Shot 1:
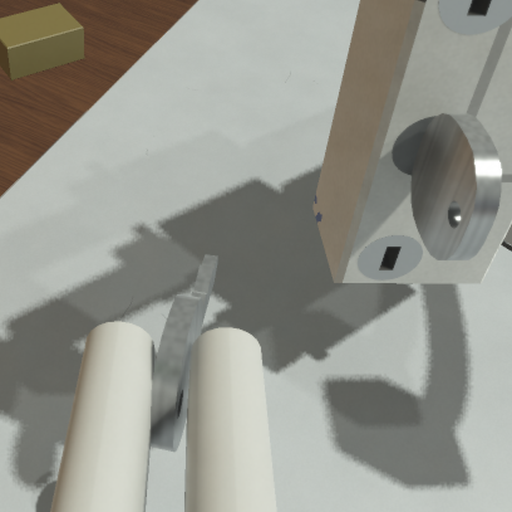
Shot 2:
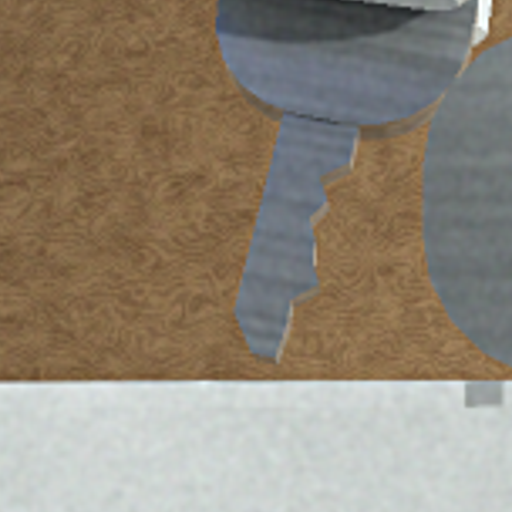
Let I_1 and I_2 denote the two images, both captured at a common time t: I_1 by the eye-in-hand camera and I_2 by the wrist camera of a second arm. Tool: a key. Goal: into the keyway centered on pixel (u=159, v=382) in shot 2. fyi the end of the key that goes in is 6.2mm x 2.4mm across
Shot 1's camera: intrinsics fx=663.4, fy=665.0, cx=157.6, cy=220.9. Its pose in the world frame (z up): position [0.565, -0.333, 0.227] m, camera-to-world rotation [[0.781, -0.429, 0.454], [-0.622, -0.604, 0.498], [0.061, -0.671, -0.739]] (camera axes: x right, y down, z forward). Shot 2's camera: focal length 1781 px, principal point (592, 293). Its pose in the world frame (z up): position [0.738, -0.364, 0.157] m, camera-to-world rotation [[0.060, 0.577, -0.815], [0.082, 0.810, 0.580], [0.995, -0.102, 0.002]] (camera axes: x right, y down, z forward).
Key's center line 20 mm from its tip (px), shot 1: (190, 326)
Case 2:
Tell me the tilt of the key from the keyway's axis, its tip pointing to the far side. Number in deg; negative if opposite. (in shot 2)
-13
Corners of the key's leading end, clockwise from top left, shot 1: (205, 254), (218, 256), (217, 264), (204, 262)
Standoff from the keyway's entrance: 1.7 mm
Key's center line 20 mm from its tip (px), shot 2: (321, 126)
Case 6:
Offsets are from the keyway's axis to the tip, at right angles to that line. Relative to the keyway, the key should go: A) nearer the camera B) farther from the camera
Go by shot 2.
A
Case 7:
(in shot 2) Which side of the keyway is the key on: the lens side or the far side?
the far side
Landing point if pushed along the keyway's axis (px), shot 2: (264, 380)
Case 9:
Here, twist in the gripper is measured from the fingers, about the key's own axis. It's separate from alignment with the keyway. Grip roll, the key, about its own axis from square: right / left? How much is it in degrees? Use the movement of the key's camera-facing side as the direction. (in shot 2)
0°
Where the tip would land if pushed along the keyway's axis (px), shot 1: (210, 253)
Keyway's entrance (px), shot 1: (389, 258)
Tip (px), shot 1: (211, 259)
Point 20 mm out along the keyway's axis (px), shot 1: (422, 343)
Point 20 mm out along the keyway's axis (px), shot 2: (162, 44)
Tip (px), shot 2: (265, 359)
